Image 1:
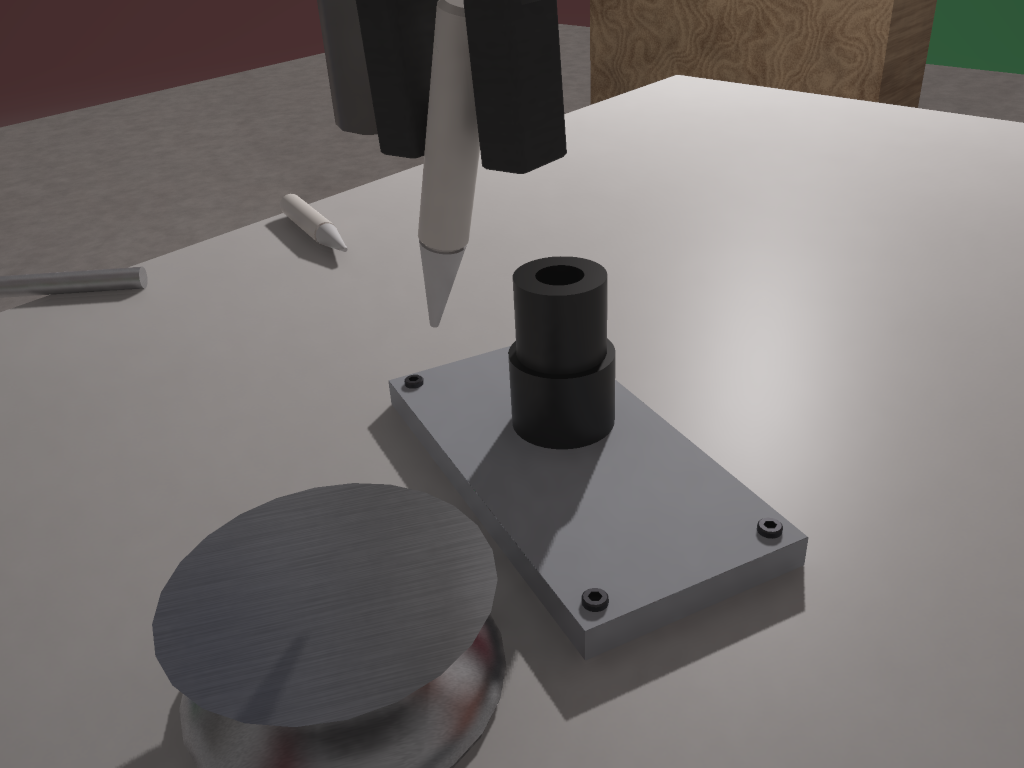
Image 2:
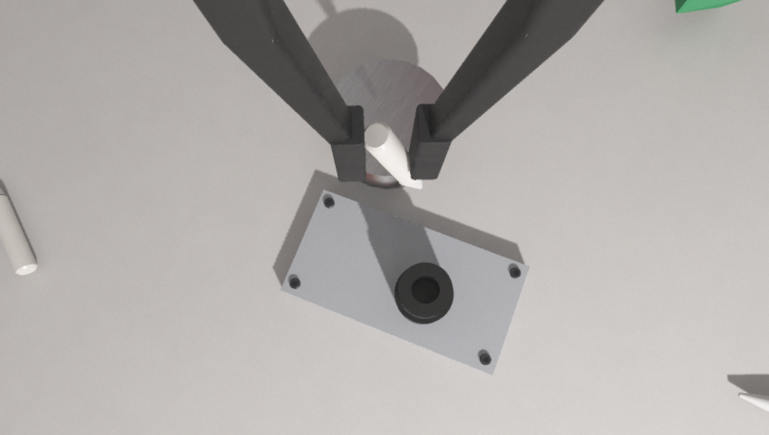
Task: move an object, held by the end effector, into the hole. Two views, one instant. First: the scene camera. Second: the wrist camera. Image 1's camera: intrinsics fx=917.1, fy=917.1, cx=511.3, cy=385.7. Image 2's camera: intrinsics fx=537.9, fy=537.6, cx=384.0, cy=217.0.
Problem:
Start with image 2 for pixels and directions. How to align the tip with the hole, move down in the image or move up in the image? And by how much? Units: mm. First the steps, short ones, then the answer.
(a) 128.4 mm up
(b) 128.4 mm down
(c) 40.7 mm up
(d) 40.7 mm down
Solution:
Tip at (420, 187), hole at (425, 289)
Gap along the axis ≈ 4.7 mm
Pushed straight in, it lands at (420, 190)
Its miss has a component of 99.3 px up in the image
Scale that way ≈ 2.44 px/mm
Offset = 99.3 / 2.44 = 40.7 mm
Answer: d

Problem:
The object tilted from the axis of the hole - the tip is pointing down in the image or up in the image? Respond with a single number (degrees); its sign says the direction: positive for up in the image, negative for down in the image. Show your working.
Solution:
Tip at (420, 187)
50 mm back along its center line: (386, 148)
If it were straight, that would be at (424, 144)
The difference has a component of 2.4 px down in the image
At about 3.02 px/mm, that's 2.4 / 3.02 = 0.8 mm
Its tail end leans asin(0.8 / 50) = 1° that way, so its tip points up in the image
Answer: +1

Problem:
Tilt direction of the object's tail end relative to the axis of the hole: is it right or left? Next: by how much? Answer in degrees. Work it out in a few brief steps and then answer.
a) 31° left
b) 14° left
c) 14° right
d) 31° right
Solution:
Tip at (420, 187)
50 mm back along its center line: (386, 148)
If it were straight, that would be at (424, 144)
The difference has a component of 37.2 px left
At about 3.19 px/mm, that's 37.2 / 3.19 = 11.7 mm
Its tail end leans asin(11.7 / 50) = 14° that way, so its tip points right
Answer: b

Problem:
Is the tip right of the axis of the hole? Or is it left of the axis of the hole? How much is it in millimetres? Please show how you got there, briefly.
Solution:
Tip at (420, 187), hole at (425, 289)
Gap along the axis ≈ 4.7 mm
Pushed straight in, it lands at (420, 190)
Its miss has a component of 3.9 px left
Scale that way ≈ 2.48 px/mm
Offset = 3.9 / 2.48 = 1.6 mm
Answer: 1.6 mm left

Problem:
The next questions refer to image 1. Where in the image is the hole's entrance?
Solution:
(559, 275)

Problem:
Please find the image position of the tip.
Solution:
(434, 324)

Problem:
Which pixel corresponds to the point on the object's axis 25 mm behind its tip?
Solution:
(445, 212)

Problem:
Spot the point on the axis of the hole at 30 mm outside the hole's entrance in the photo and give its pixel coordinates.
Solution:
(556, 144)

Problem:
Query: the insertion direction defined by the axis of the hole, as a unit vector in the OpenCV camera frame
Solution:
[0.05, 0.86, 0.52]

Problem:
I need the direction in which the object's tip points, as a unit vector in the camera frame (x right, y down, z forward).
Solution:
[-0.14, 0.76, 0.63]

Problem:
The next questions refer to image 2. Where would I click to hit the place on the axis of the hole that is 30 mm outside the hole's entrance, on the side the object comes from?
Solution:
(428, 282)

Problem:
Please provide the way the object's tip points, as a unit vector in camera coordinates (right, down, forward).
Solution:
[0.27, 0.19, 0.94]

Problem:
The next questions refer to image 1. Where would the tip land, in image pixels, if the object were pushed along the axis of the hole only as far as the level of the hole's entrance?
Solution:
(436, 345)
